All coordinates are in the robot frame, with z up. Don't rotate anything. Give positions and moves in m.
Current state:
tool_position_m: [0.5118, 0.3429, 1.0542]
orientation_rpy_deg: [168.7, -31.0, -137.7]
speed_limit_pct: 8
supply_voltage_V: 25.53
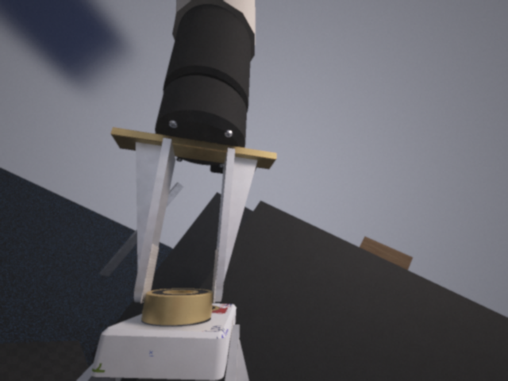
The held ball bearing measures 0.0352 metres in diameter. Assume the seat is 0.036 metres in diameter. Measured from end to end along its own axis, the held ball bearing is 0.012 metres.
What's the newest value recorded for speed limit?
8%
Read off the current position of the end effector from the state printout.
[0.5118, 0.3429, 1.0542]
